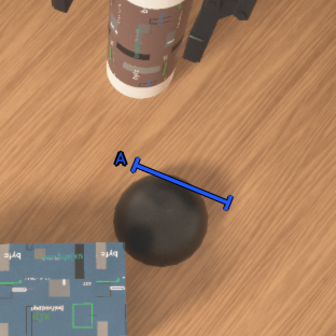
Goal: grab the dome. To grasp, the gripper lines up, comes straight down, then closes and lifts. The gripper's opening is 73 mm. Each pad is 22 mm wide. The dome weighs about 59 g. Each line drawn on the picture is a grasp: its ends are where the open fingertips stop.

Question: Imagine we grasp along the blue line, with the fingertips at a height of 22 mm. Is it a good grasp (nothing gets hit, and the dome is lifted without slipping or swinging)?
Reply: No
